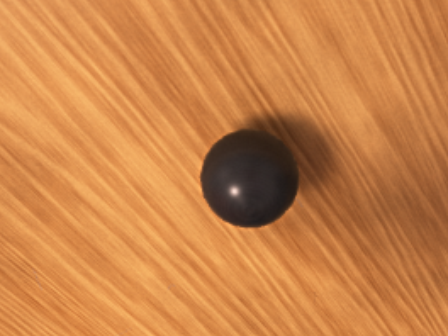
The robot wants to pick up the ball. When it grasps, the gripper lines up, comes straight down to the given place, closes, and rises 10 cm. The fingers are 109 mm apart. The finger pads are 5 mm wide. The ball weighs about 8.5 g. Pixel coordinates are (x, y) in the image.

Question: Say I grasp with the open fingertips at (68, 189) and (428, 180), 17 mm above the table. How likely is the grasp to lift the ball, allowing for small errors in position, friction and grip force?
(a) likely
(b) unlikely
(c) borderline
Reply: a
